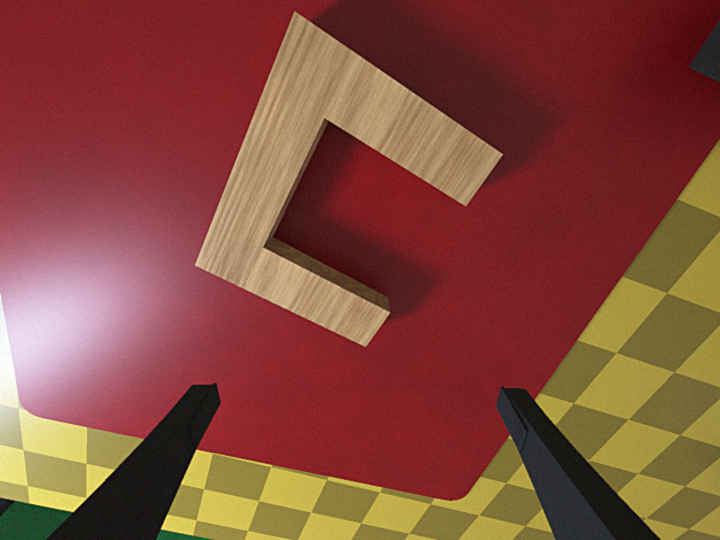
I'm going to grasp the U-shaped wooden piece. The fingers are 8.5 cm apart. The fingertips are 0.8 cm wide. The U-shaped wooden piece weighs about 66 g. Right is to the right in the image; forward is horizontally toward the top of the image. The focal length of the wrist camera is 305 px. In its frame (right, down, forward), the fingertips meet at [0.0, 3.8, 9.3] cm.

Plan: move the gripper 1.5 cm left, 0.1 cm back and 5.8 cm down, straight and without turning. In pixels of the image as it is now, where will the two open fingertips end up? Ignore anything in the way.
[239, 301] and [416, 303]

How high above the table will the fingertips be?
2.5 cm

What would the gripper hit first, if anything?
Nothing
